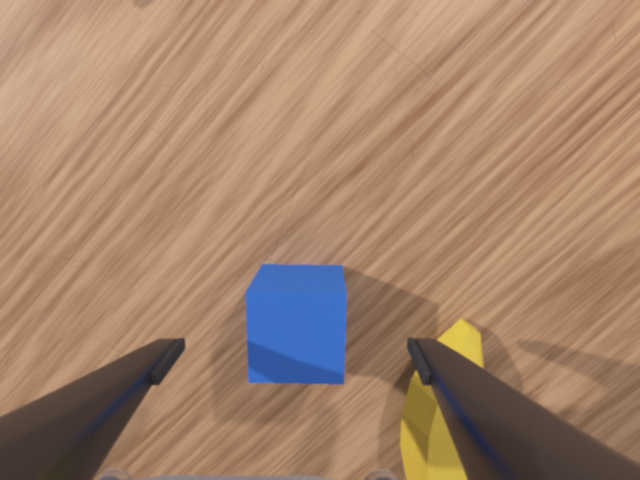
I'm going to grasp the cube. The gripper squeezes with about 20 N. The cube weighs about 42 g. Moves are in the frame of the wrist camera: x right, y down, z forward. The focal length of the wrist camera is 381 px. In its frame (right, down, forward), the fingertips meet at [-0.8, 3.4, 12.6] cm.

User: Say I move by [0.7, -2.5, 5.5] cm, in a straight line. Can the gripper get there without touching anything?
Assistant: No

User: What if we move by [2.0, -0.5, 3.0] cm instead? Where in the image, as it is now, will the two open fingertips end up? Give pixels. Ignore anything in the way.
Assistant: [260, 311] and [438, 311]

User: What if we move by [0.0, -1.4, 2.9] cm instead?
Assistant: [210, 288] and [390, 288]
